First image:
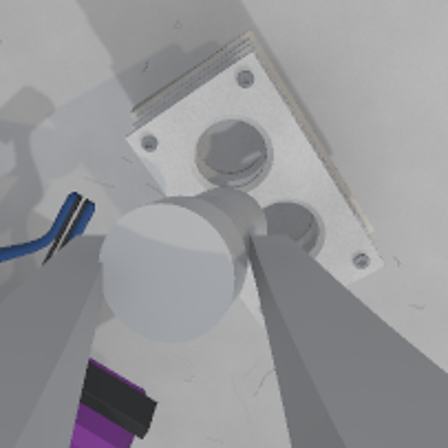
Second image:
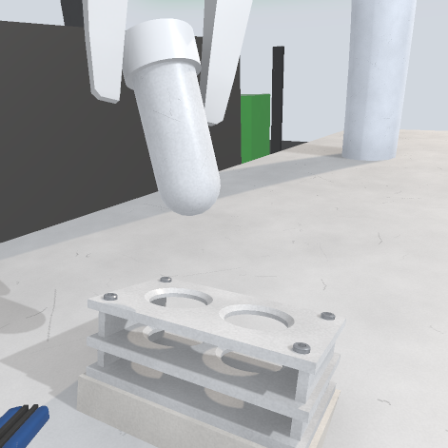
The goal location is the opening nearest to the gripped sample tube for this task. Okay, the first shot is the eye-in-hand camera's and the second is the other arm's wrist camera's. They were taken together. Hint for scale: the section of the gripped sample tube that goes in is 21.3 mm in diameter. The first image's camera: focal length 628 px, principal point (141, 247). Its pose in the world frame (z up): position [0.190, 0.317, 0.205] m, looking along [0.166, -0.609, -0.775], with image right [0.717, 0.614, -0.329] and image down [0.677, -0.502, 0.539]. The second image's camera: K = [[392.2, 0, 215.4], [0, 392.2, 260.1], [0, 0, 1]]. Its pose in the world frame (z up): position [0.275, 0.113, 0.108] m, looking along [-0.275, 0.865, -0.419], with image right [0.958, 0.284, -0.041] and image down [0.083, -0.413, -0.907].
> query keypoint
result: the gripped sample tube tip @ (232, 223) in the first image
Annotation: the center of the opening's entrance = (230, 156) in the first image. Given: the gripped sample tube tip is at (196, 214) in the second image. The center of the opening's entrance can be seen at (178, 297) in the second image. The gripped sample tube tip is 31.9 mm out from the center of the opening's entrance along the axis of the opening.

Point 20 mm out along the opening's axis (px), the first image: (231, 177)
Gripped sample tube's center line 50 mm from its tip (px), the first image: (177, 264)
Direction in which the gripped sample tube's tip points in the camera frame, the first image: [0.35, -0.19, 0.92]
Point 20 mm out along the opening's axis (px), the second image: (182, 244)
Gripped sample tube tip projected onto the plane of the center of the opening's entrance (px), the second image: (189, 304)
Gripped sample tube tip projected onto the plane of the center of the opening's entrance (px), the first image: (231, 182)

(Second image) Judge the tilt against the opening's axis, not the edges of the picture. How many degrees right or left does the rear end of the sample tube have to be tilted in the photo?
17° right.

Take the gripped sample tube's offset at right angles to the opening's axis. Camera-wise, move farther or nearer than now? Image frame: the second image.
Farther

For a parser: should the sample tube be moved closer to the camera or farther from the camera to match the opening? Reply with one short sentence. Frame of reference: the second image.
It should be moved farther from the camera.

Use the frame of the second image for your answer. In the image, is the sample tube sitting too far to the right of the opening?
Yes

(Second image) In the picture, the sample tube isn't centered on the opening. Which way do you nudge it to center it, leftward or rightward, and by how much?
Leftward, 4 mm

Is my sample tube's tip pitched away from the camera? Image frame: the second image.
No.

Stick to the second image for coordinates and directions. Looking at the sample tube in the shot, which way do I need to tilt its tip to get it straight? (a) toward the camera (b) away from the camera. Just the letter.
b
